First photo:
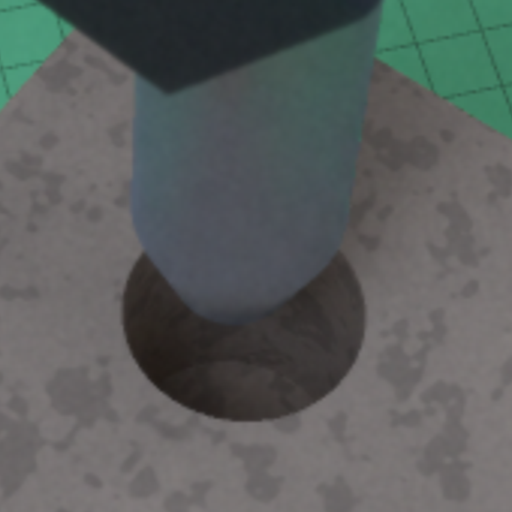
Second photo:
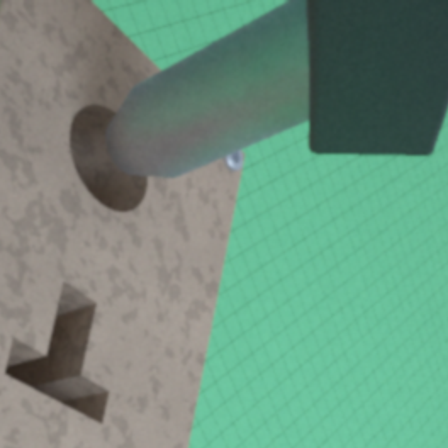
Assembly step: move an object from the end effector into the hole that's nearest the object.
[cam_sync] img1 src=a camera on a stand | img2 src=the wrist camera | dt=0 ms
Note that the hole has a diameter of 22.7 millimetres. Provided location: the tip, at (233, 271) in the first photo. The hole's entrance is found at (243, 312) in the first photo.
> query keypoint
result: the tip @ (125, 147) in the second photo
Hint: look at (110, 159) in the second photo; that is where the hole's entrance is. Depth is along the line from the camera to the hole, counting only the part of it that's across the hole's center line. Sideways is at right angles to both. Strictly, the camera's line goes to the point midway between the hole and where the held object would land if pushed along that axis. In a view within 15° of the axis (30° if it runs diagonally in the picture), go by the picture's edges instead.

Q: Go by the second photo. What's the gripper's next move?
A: It's lined up and straight, so guide it straight in.
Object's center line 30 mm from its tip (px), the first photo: (250, 85)
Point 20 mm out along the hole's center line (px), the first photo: (255, 200)
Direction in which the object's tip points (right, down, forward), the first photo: [-0.02, 0.45, 0.89]
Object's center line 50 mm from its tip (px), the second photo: (300, 61)
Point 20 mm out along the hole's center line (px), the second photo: (170, 130)
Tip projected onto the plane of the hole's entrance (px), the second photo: (105, 157)
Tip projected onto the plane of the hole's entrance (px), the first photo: (230, 307)
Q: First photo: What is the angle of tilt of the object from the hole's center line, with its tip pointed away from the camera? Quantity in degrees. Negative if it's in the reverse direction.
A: 0
